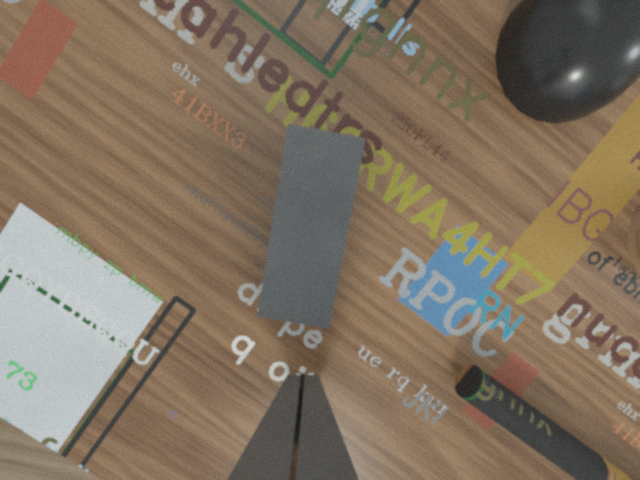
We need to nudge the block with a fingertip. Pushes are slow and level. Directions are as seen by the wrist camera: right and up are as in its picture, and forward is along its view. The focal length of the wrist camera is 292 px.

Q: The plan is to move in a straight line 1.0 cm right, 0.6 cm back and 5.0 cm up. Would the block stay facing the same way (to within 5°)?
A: No

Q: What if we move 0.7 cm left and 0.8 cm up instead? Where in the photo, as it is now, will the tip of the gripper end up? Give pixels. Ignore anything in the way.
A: [289, 368]

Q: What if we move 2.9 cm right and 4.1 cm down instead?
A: [364, 473]

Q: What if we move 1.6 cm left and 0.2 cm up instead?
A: [270, 380]
